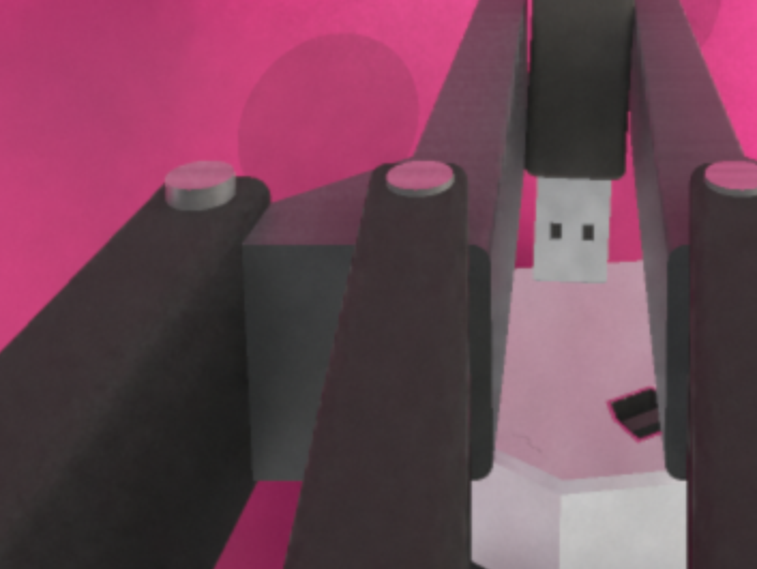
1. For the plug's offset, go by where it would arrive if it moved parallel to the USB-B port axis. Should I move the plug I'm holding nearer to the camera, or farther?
I should move it farther.
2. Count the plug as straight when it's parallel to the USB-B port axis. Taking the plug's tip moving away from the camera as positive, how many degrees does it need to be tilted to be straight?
4°
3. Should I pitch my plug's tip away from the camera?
Yes.
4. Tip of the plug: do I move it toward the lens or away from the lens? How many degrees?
Away from the lens, 4°
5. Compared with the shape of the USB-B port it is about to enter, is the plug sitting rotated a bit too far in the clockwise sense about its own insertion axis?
Yes
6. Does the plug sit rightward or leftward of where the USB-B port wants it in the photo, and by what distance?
Leftward, 9.6 mm
